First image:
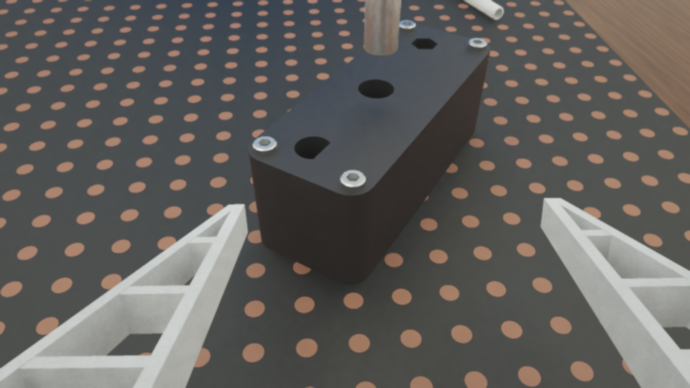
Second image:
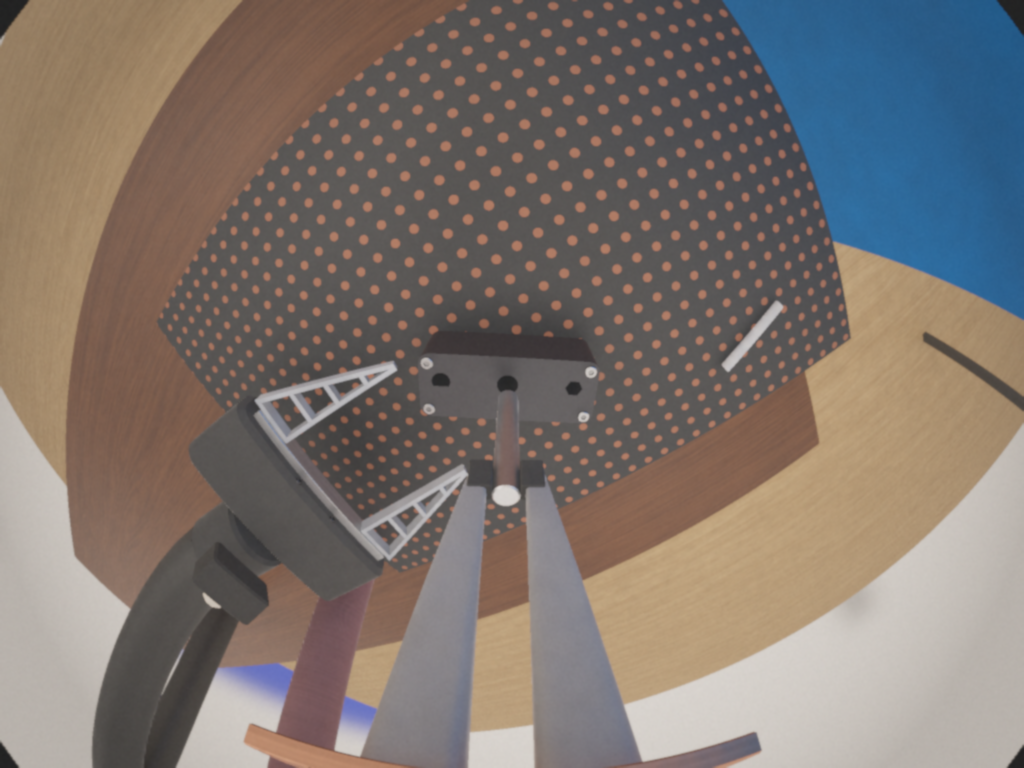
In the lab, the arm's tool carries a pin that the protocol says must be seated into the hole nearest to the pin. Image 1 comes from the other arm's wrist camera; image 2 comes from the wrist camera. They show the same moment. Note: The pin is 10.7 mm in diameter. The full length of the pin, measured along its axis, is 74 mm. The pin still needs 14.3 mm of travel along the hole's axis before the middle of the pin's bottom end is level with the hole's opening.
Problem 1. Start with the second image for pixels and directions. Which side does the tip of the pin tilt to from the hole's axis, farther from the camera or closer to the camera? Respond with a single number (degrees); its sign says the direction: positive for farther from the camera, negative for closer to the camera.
0
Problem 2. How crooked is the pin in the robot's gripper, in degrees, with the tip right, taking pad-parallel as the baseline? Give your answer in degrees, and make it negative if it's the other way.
0
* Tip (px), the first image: (380, 49)
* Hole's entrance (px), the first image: (376, 88)
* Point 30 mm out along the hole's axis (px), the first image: (380, 1)
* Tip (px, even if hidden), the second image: (508, 398)
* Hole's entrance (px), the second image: (507, 384)
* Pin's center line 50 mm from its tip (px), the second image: (506, 457)
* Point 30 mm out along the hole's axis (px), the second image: (506, 413)
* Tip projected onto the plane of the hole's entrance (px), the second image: (508, 386)
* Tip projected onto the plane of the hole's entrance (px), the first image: (378, 88)
